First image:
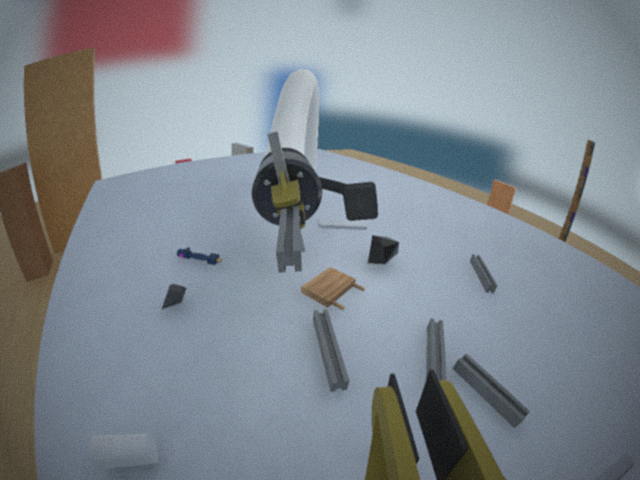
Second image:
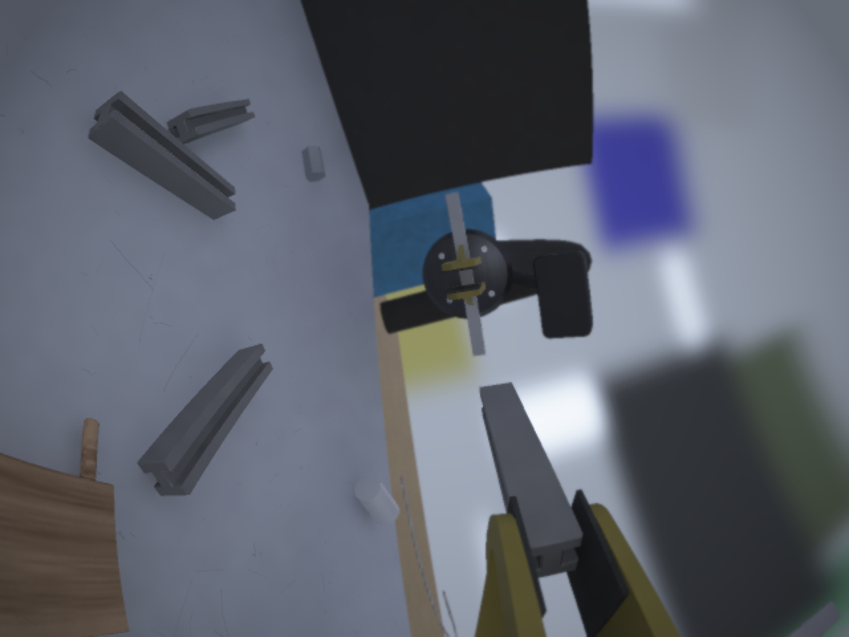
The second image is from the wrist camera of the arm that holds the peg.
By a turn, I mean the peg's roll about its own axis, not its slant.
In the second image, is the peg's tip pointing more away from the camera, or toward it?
away
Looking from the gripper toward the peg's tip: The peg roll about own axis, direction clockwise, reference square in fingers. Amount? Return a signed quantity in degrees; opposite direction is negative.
-8.9
